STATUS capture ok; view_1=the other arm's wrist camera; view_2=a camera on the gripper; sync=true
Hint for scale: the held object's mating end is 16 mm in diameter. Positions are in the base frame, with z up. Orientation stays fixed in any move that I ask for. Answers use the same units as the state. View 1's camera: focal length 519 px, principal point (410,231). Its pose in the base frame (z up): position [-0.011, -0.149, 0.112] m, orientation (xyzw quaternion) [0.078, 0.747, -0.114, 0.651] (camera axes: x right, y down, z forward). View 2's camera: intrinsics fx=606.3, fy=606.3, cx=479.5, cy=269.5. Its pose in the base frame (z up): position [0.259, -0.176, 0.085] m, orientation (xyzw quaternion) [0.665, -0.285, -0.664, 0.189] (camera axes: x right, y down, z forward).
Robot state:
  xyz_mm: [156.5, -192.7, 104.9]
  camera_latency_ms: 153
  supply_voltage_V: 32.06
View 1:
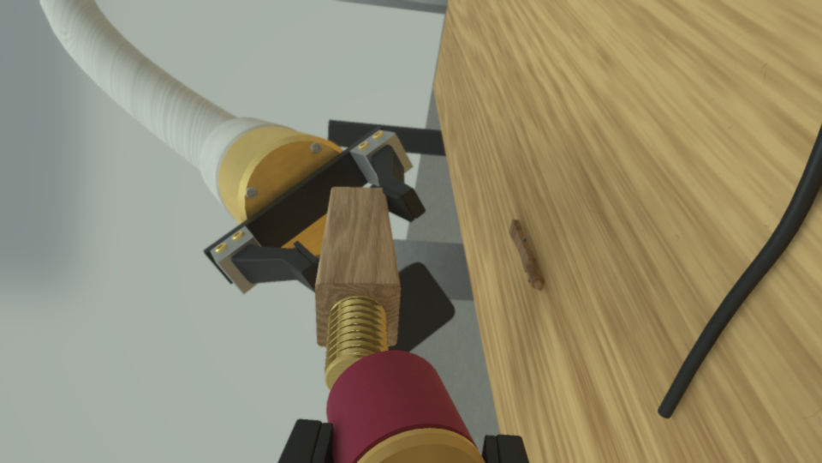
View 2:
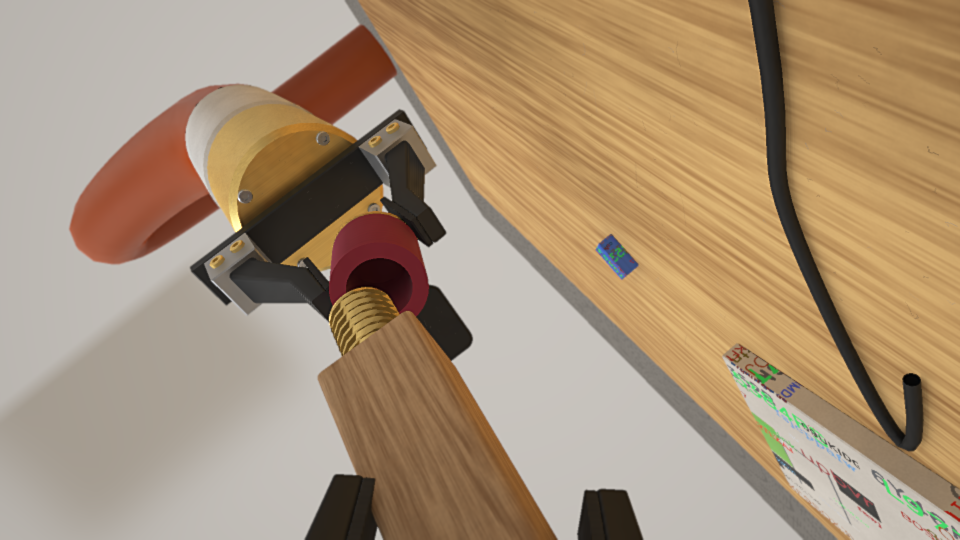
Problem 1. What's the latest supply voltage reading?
32.06 V
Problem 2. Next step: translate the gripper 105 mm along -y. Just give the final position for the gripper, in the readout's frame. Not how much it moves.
[156.5, -297.7, 104.9]
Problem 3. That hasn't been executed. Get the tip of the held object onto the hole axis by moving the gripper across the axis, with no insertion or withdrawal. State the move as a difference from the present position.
[-0.9, -2.5, -4.0]
